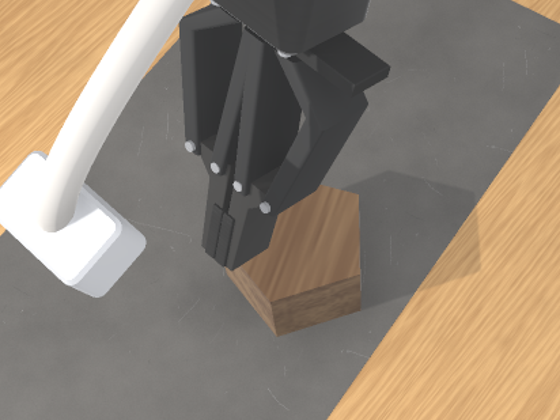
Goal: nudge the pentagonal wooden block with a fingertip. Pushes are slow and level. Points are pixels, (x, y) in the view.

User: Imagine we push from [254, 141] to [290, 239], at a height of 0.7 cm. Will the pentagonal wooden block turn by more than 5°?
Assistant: No.

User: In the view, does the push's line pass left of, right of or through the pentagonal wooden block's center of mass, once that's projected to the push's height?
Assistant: Through it

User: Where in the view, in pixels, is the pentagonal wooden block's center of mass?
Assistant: [298, 254]

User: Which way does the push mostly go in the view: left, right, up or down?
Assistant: down
